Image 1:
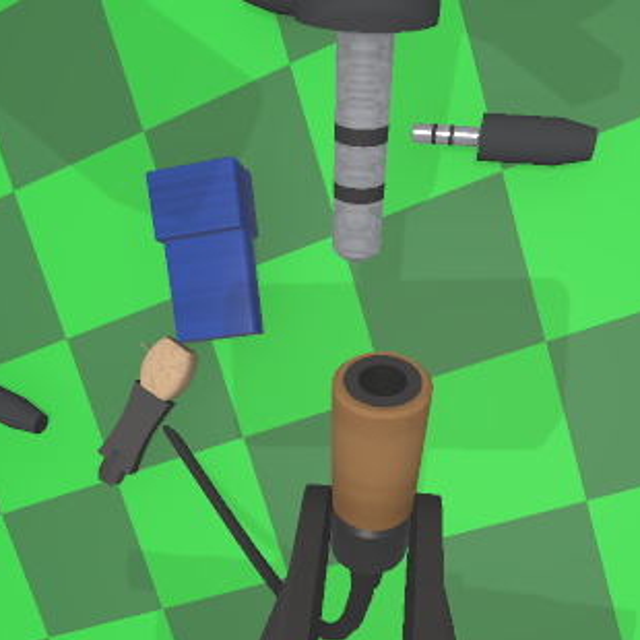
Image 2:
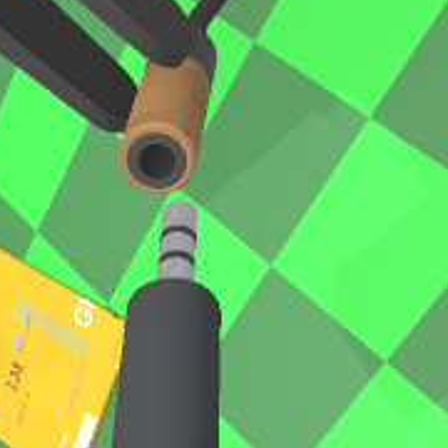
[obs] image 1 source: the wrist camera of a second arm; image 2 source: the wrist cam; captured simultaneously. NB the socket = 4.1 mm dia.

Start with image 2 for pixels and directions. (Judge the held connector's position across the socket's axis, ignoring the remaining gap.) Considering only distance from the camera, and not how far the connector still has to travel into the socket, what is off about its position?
It is too close to the camera

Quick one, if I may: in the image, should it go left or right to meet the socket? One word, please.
left

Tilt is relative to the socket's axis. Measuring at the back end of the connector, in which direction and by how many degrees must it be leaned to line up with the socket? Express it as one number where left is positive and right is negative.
+6°

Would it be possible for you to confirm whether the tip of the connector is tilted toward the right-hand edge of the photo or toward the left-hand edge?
It is tilted toward the left-hand edge.

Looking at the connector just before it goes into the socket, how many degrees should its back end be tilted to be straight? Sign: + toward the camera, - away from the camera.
+3°
